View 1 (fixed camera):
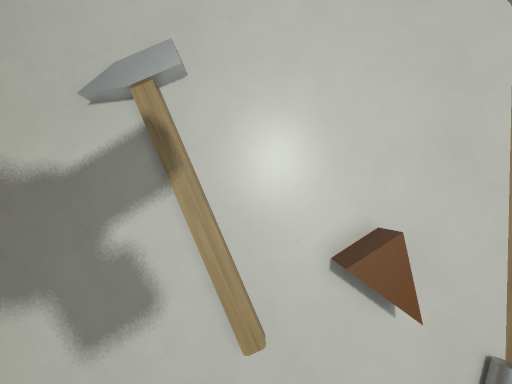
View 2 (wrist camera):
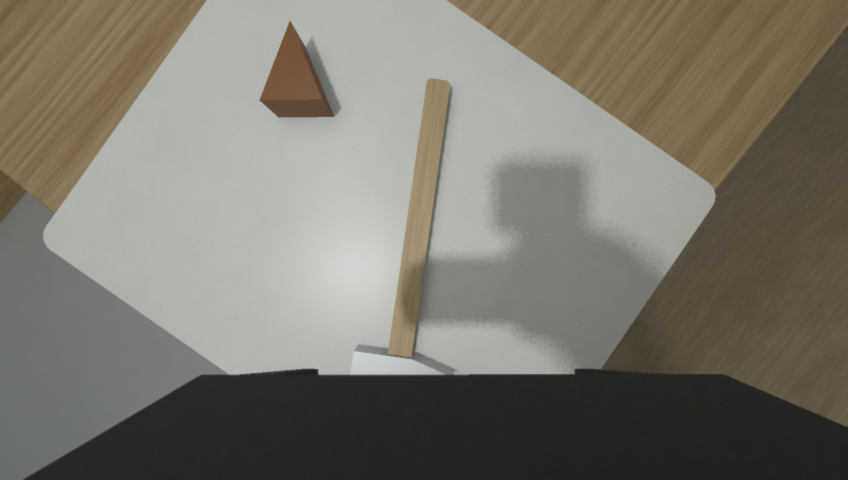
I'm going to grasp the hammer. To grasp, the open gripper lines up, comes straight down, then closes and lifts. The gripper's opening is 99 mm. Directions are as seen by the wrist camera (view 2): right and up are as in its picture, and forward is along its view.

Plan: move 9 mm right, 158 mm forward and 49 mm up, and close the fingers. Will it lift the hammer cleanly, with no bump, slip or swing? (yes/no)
no

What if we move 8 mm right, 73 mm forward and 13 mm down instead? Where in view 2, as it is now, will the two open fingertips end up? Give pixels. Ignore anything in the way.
(366, 355) and (541, 355)

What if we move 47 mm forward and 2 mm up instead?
(342, 338) and (540, 338)

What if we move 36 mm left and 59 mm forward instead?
(279, 337) and (466, 337)

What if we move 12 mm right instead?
(350, 374) and (606, 373)

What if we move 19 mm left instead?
(268, 374) and (524, 373)

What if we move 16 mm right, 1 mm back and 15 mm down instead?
(359, 415) and (616, 414)

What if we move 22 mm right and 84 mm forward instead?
(392, 327) and (559, 327)
